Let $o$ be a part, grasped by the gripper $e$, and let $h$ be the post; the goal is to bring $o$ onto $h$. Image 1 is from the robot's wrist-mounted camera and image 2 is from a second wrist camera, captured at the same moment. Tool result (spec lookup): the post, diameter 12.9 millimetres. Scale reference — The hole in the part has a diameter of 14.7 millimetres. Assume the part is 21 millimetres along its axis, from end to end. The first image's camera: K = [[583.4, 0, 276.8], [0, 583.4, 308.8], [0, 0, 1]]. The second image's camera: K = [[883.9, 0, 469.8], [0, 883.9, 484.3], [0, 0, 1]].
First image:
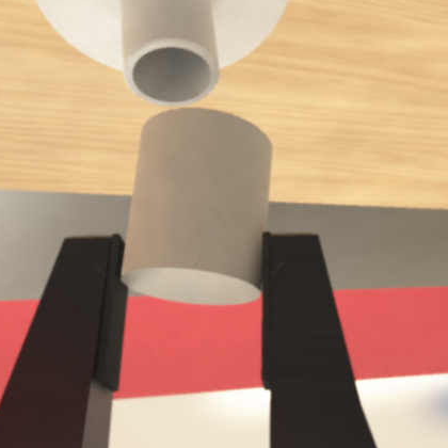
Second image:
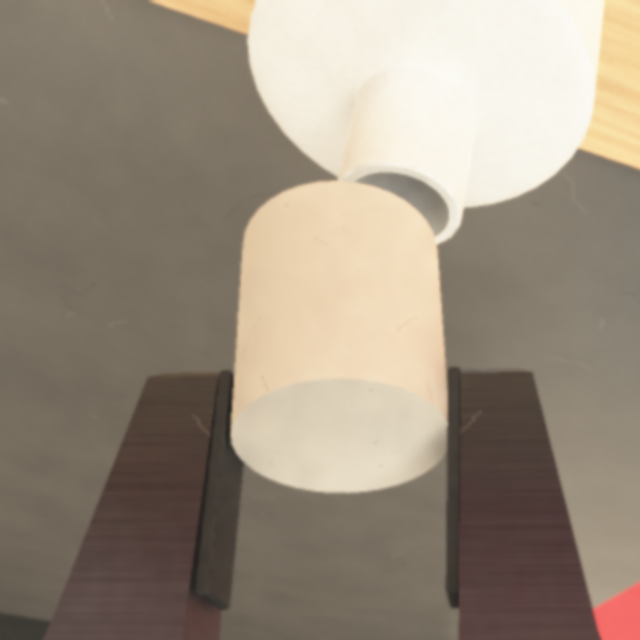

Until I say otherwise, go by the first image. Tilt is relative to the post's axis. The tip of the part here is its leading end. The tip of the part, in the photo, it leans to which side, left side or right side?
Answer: right

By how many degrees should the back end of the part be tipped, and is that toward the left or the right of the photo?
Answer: 11°, toward the right.

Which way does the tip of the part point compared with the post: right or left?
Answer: Right

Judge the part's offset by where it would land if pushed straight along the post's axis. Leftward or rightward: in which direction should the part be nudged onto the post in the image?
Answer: Leftward

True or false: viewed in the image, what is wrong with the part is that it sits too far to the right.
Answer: True

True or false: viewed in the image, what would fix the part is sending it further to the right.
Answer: False

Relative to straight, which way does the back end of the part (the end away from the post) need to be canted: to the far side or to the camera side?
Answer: Camera side

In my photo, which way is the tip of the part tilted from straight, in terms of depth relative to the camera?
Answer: Toward the camera

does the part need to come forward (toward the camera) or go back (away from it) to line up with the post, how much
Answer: forward, 3 mm

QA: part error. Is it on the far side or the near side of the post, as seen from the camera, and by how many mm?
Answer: Far side, 3 mm

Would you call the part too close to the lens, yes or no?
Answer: No
